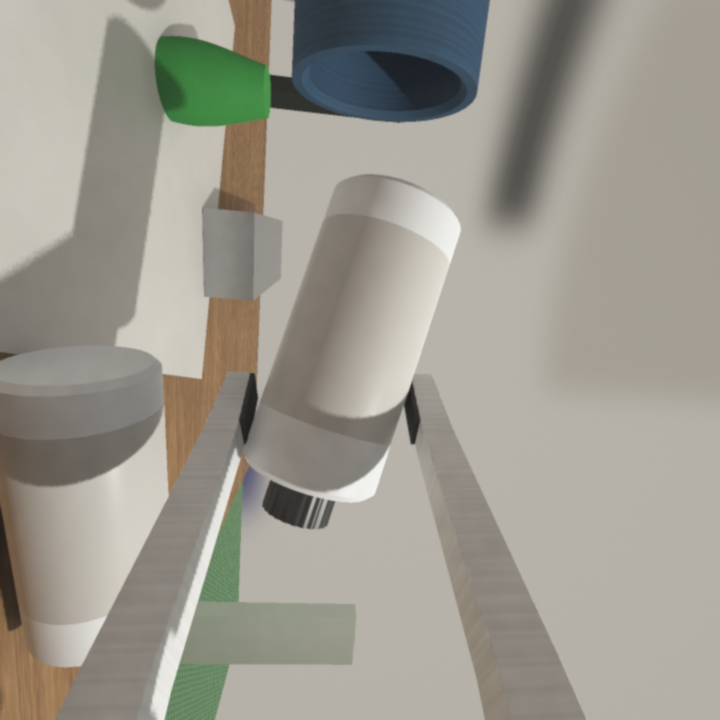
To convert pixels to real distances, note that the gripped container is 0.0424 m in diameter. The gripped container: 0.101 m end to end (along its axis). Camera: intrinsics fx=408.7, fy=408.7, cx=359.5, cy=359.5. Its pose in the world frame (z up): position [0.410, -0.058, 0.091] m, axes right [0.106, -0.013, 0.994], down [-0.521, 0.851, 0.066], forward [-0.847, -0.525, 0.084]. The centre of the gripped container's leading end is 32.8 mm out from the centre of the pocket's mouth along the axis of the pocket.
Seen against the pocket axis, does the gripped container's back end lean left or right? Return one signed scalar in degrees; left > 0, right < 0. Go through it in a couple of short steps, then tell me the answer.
Leading end at (397, 209)
50 mm back along its center line: (348, 356)
If it were straight, that would be at (382, 359)
The difference has a component of 33.8 px left
At about 3.0 px/mm, that's 33.8 / 3.0 = 11.3 mm
Its back end leans asin(11.3 / 50) = 13° that way, so its leading end points right
Answer: 13
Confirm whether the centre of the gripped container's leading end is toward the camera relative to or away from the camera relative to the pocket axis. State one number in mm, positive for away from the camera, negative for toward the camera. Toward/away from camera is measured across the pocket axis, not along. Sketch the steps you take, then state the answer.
Leading end at (397, 209), pocket at (383, 91)
Gap along the axis ≈ 32.8 mm
Pushed straight in, it lands at (409, 95)
Its miss has a component of 1.6 px away from the camera
Scale that way ≈ 1.31 px/mm
Offset = 1.6 / 1.31 = 1.2 mm
Answer: 1.2
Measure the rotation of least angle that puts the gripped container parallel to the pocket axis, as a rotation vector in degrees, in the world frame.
[11, 11, 16]
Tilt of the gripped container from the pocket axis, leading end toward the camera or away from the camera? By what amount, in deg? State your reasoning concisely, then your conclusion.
If it were straight, the gripped container would be seen about 83° from end-on
It's seen about 66° from end-on
Its back end leans 83 - 66 = 17° toward the camera, so its leading end points away from the camera
Answer: Away, 17°
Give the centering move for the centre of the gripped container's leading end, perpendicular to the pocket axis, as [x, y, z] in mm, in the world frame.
[0.2, 0.2, -7.8]
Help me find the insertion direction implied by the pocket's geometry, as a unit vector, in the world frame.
[0.72, -0.70, 0.00]
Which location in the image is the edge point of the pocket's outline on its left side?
(309, 86)
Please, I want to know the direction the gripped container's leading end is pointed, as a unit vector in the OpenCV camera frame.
[0.32, -0.95, 0.06]
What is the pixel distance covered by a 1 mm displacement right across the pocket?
3.3
